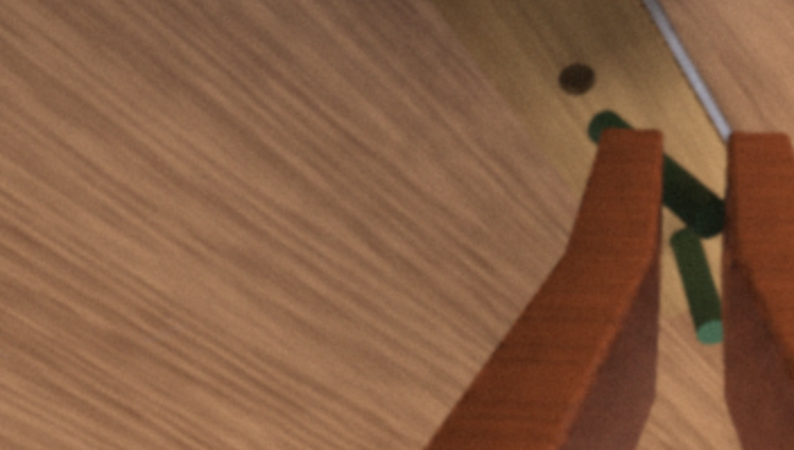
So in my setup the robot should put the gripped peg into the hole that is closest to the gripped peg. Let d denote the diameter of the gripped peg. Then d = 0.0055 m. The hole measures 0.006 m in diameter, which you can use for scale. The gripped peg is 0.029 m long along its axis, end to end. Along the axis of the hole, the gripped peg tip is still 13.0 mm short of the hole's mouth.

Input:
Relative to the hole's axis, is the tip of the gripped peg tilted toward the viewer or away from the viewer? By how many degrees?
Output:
5° away
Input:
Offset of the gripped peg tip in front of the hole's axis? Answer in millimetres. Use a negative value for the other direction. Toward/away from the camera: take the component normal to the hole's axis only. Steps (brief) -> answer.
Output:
Tip at (603, 127), hole at (576, 79)
Gap along the axis ≈ 13.0 mm
Pushed straight in, it lands at (592, 79)
Its miss has a component of 2.7 px away from the viewer
Scale that way ≈ 5.34 px/mm
Offset = 2.7 / 5.34 = 0.5 mm
So: -0.5
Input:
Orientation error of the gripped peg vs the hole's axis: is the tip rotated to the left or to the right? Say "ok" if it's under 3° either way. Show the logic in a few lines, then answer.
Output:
Tip at (603, 127)
20 mm back along its center line: (675, 187)
If it were straight, that would be at (624, 217)
The difference has a component of 55.7 px to the right
At about 7.75 px/mm, that's 55.7 / 7.75 = 7.2 mm
Its tail end leans asin(7.2 / 20) = 21° that way, so its tip points to the left
So: left
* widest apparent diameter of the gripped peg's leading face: 38 px
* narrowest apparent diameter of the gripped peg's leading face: 30 px
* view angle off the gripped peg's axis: 37°
